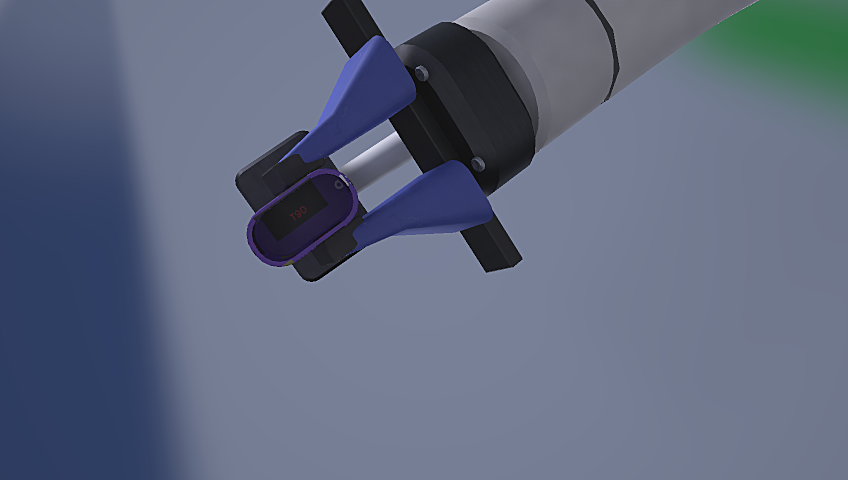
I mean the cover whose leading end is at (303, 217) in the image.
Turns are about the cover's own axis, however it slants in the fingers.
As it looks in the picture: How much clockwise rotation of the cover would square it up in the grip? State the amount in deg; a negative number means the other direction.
3
